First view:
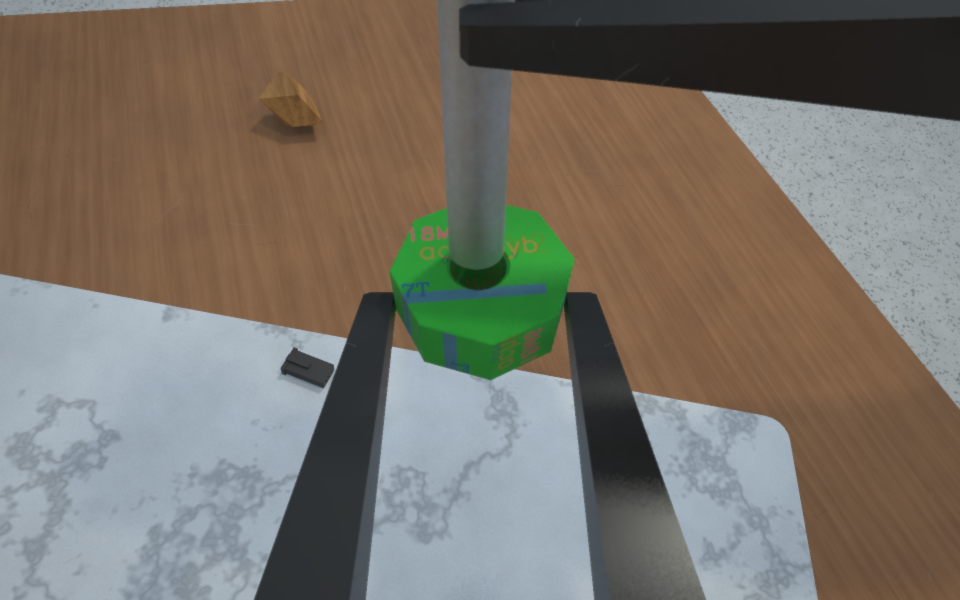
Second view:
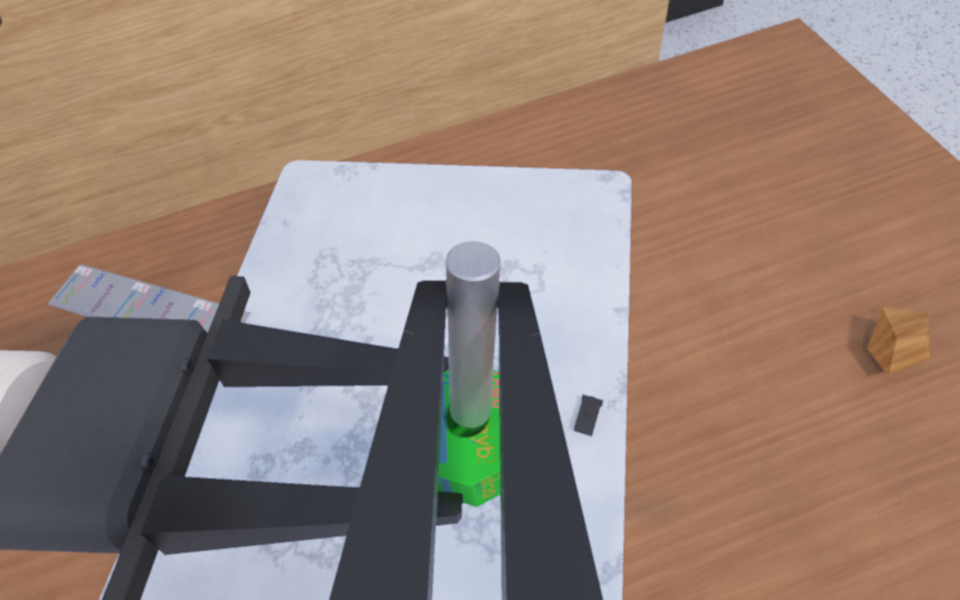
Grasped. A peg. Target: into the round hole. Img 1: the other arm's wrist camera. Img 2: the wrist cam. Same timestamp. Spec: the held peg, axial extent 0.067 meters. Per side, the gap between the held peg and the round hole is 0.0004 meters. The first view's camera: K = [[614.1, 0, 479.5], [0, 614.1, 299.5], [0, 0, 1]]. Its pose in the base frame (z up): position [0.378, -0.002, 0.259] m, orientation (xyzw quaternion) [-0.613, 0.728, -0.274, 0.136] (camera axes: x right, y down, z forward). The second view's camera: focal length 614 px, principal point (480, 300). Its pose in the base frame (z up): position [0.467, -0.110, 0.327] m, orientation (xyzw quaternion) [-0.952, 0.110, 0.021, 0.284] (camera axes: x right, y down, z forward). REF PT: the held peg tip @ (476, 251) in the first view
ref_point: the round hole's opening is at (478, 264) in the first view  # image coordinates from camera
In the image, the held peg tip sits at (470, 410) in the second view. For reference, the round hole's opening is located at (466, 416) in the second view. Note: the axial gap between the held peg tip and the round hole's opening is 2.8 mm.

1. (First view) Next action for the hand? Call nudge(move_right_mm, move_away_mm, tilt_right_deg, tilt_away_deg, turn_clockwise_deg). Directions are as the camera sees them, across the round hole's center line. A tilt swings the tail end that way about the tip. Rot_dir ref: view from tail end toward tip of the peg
nudge(0.5, -1.6, 0, -7, 0)

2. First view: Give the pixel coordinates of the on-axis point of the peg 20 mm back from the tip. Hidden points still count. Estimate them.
(476, 179)

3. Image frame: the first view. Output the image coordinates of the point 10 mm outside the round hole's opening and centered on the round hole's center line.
(478, 236)

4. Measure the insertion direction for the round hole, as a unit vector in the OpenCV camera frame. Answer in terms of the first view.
[-0.01, 0.57, 0.82]

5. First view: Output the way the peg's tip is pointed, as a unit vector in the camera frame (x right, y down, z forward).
[0.00, 0.67, 0.75]

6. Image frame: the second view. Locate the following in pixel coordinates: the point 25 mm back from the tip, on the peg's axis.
(471, 364)

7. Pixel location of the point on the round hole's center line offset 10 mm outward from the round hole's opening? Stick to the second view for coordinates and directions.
(462, 399)

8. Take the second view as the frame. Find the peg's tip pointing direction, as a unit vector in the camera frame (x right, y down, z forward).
[-0.02, 0.65, 0.76]

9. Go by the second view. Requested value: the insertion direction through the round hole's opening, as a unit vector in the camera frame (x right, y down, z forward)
[0.11, 0.64, 0.76]

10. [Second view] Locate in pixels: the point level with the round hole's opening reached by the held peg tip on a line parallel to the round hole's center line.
(471, 415)

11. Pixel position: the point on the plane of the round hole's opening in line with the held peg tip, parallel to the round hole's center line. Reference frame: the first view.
(476, 259)
